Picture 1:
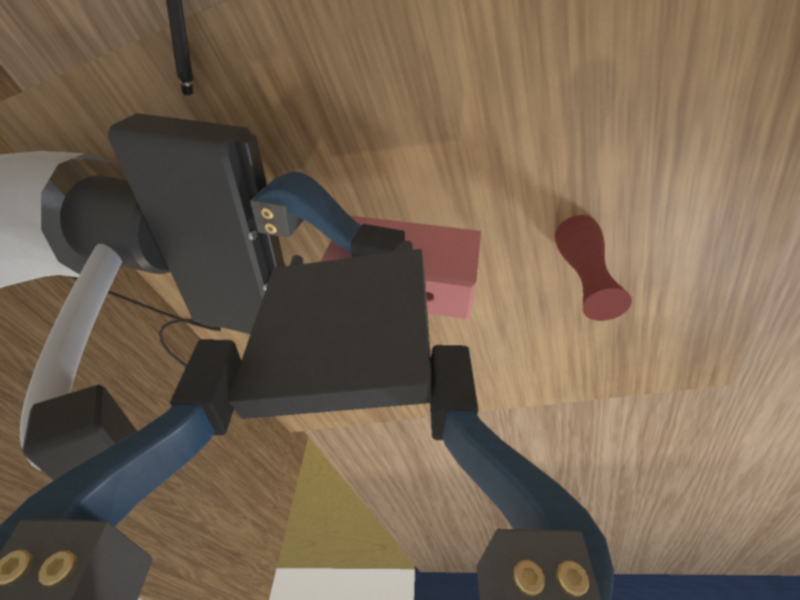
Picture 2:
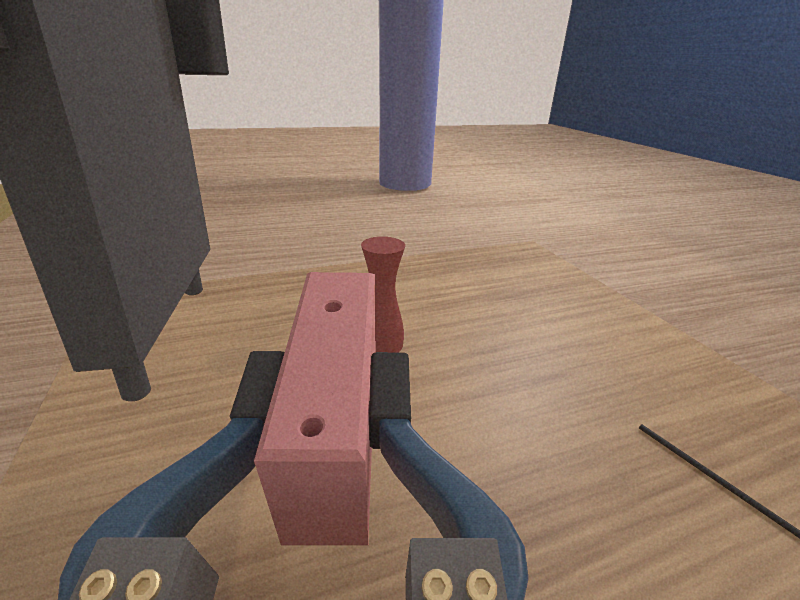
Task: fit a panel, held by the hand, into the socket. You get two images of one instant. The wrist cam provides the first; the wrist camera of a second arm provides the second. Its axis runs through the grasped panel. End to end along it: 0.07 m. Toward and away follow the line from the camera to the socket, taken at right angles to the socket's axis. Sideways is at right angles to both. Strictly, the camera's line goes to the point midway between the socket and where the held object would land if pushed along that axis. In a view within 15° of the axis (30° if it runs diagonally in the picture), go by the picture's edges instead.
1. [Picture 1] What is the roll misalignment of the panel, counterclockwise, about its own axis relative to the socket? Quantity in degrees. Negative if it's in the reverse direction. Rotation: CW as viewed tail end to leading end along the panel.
10
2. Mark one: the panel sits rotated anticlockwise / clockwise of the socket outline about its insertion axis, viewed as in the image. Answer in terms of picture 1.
anticlockwise
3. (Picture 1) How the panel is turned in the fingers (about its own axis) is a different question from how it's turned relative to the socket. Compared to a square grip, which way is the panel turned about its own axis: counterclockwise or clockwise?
Counterclockwise
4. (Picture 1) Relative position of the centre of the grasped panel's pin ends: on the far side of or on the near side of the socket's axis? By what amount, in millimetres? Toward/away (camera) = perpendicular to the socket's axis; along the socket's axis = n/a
28.9 mm to the near side
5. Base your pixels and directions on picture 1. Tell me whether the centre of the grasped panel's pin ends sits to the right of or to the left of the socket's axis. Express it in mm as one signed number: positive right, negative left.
-18.5
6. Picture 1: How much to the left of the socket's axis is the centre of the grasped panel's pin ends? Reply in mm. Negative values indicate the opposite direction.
18.5
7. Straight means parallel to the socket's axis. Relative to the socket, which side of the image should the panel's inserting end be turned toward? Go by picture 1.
Right
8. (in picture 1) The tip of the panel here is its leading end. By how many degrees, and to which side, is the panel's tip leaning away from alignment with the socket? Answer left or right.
10 degrees, left
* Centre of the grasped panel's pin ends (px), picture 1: (351, 251)
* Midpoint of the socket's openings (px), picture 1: (382, 290)
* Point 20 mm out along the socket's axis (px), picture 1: (372, 319)
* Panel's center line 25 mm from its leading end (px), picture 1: (345, 294)
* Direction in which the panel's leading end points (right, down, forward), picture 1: [0.01, -0.68, 0.73]
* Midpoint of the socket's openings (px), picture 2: (323, 356)
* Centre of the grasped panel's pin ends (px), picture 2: (171, 333)
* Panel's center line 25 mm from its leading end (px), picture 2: (145, 229)
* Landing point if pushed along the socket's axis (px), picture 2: (189, 379)
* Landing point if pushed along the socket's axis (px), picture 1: (361, 230)
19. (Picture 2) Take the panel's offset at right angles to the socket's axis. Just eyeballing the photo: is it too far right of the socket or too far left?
It's too far left.
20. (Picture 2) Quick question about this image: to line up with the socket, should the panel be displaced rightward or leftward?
It should be displaced rightward.
